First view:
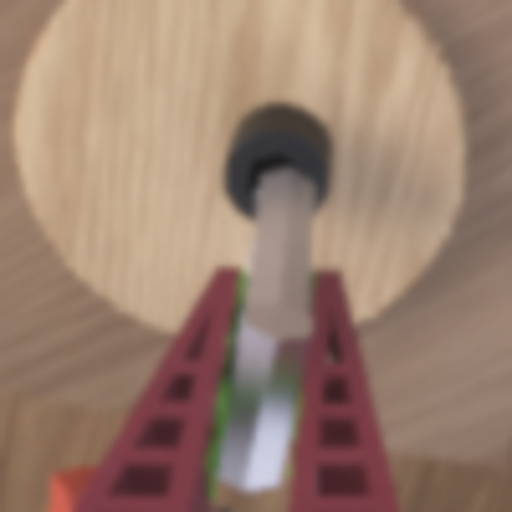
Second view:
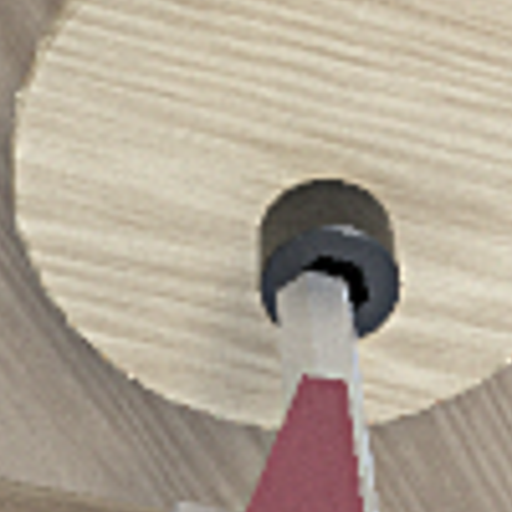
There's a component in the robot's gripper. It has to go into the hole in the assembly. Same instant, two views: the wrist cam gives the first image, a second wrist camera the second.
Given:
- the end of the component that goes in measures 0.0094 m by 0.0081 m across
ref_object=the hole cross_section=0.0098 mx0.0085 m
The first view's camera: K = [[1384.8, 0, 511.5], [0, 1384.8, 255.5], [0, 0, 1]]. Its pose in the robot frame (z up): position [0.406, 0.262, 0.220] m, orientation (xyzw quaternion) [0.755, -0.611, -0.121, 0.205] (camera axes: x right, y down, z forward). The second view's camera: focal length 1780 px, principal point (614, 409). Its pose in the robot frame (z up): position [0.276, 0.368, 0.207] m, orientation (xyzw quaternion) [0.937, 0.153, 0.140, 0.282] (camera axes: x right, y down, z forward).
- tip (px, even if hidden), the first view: (286, 193)
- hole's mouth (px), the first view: (276, 181)
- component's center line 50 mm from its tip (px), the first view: (270, 356)
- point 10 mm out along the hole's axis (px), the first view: (270, 208)
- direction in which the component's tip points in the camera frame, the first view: [-0.11, -0.44, 0.89]
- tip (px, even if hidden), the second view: (314, 300)
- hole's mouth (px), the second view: (330, 289)
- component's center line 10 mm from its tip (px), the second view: (319, 349)
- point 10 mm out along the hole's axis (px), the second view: (335, 334)
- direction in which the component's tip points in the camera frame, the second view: [-0.19, -0.60, 0.77]
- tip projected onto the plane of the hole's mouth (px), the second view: (314, 299)
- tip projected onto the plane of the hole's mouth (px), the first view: (286, 192)

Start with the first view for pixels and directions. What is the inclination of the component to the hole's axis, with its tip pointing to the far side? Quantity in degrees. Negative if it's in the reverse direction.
1

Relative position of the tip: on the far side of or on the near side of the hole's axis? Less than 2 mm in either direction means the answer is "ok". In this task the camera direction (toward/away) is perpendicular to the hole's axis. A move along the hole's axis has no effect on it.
ok

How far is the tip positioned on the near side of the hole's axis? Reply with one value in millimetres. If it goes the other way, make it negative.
-1.5

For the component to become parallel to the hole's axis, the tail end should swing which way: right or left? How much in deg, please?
left, 2 degrees

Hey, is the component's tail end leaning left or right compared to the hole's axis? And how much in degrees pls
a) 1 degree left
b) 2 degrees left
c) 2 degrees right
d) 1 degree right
c

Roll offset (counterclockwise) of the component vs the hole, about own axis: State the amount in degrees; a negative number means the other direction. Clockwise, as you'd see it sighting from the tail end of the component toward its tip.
-2
